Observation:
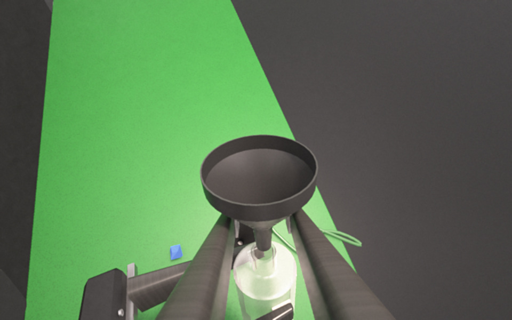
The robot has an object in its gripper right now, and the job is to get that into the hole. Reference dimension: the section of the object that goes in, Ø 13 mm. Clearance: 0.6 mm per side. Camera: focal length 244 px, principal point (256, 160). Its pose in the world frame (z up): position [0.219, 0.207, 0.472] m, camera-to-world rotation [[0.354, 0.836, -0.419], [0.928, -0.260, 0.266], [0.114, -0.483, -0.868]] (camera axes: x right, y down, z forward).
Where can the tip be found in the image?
(263, 244)
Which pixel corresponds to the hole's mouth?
(263, 251)
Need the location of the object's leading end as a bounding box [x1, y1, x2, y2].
[256, 238, 271, 251]
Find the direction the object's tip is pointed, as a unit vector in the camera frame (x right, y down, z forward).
[0.06, 0.82, 0.58]
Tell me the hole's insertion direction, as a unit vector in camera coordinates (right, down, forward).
[0.06, 0.81, 0.58]
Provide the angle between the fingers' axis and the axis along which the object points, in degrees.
67.8 degrees
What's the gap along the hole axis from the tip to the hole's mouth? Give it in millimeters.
7.3 mm
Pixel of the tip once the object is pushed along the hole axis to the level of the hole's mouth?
(264, 251)
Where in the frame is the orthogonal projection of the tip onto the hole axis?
(263, 244)
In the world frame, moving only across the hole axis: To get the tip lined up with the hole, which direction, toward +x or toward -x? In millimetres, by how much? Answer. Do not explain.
-x, 0.2 mm
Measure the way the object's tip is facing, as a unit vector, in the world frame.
[0.46, 0.00, -0.89]
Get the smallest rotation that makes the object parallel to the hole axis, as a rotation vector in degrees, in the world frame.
[0, 0, 0]
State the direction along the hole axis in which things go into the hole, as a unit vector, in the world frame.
[0.46, 0.00, -0.89]
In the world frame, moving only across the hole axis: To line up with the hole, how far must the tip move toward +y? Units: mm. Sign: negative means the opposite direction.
-0.5
